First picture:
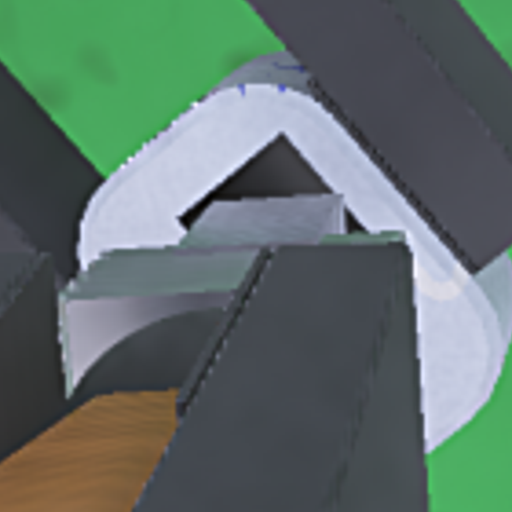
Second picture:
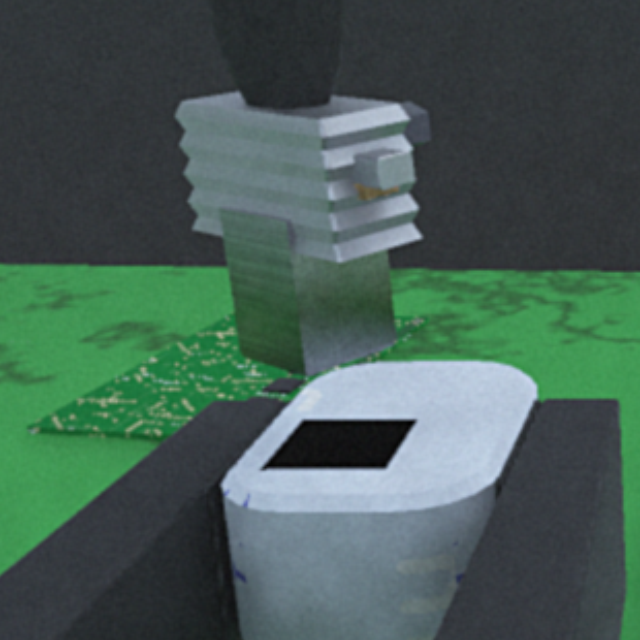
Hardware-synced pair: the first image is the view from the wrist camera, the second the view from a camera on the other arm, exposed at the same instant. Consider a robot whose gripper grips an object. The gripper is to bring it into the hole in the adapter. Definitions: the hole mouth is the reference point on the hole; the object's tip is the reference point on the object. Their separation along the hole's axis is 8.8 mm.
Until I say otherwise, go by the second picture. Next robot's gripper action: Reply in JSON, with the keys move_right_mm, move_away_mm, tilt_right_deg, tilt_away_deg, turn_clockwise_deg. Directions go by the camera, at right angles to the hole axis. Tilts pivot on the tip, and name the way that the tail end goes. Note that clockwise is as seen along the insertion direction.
{"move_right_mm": 1.2, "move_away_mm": -2.3, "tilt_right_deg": 1, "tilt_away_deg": -1, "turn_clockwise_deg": -36}
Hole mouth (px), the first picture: (274, 228)
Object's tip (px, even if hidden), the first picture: (285, 259)
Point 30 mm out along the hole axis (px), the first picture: (190, 340)
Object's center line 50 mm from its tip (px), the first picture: (135, 482)
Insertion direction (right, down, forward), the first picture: [0.01, -0.12, 0.99]
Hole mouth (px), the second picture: (342, 443)
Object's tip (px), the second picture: (320, 351)
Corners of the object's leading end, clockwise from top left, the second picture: (244, 357), (331, 328), (393, 345), (307, 377)
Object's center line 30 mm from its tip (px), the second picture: (279, 40)
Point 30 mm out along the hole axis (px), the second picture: (312, 139)
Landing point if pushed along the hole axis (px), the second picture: (328, 436)
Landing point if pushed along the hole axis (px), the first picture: (305, 230)
